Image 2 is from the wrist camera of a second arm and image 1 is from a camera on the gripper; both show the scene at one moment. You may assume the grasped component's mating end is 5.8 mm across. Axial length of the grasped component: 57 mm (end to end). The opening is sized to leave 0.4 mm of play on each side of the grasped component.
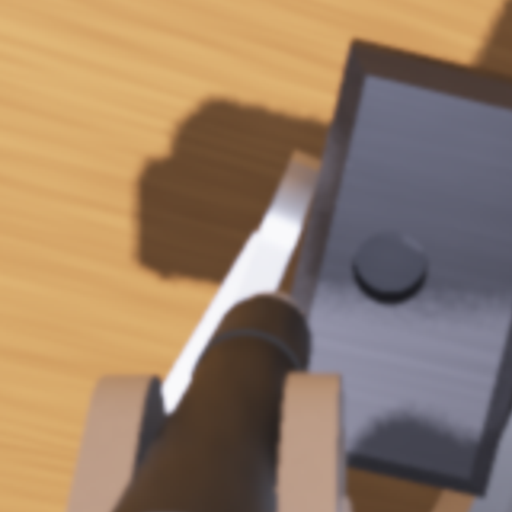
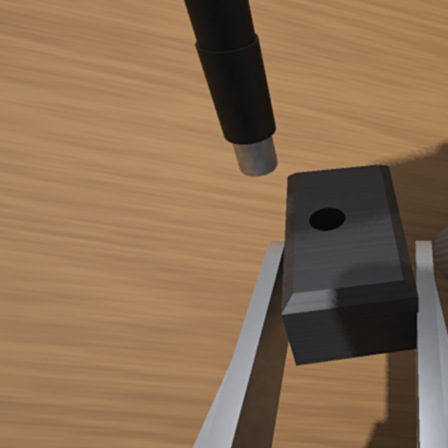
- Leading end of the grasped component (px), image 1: (269, 325)
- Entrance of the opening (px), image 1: (390, 268)
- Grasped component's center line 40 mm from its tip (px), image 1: (211, 483)
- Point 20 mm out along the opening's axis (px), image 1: (388, 316)
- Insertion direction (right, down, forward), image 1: [-0.02, -0.21, 0.98]
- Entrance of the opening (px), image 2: (327, 218)
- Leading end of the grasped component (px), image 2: (259, 166)
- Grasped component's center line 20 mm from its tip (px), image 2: (225, 34)
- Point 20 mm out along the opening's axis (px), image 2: (311, 119)
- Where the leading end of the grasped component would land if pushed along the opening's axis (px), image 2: (277, 238)
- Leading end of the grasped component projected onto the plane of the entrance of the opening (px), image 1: (282, 288)
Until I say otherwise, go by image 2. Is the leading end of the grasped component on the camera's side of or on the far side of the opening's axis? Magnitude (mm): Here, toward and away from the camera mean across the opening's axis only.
Camera's side, 2.7 mm
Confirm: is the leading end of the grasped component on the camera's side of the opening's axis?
Yes
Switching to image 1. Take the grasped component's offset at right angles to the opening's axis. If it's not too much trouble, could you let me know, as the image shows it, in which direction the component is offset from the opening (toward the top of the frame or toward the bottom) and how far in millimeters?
Toward the bottom of the frame, 1.7 mm
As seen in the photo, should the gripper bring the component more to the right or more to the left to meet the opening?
It should bring it more to the right.
